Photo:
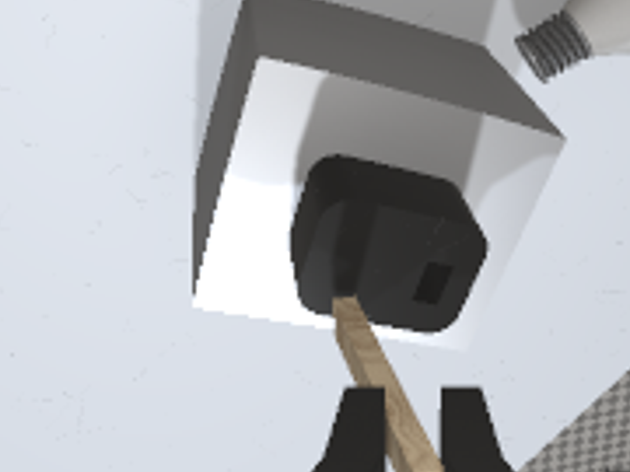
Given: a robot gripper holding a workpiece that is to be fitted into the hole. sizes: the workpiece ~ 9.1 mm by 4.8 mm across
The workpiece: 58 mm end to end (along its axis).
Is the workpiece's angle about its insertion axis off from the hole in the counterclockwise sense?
Yes.

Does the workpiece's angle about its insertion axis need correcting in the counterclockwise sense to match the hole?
No.

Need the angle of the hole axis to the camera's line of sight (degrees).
35.7 degrees

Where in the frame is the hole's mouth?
(432,283)

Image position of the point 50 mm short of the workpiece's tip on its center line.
(415,464)

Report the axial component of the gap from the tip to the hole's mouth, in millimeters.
6 mm

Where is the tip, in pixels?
(344,315)

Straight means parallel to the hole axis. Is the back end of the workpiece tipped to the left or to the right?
right

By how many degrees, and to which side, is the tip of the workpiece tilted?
6.6° to the left

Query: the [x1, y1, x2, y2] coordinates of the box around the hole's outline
[411, 261, 454, 305]

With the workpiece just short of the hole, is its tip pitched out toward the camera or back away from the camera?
Back away from the camera

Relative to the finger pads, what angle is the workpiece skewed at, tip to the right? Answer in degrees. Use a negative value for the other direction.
-17.2

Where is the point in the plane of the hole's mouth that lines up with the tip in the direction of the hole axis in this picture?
(340,300)

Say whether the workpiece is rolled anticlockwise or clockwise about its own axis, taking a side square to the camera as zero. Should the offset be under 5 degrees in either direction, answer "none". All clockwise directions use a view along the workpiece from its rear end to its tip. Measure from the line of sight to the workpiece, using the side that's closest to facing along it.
Clockwise
